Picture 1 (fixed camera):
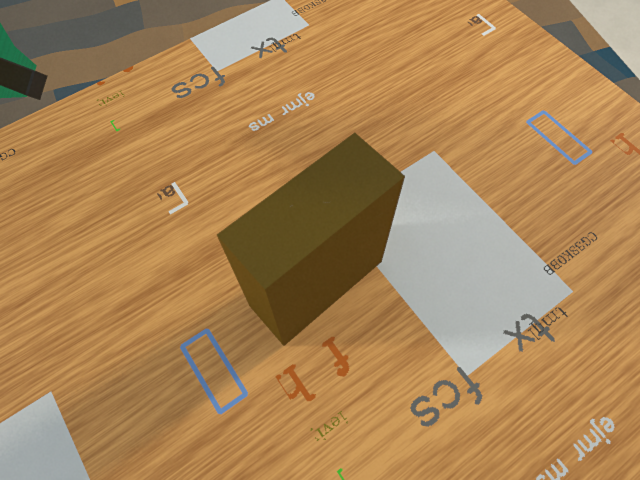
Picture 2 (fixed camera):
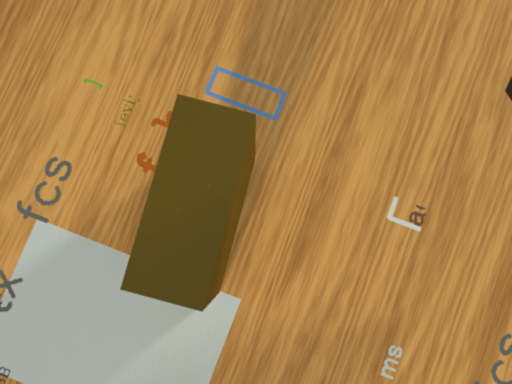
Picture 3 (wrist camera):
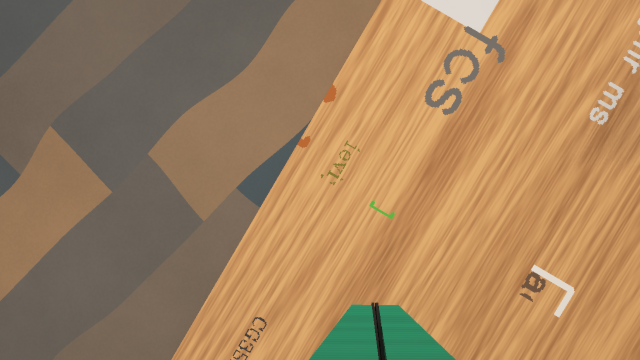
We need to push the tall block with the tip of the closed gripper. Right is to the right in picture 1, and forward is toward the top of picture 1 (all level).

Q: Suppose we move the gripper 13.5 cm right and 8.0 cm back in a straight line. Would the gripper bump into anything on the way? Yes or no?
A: Yes
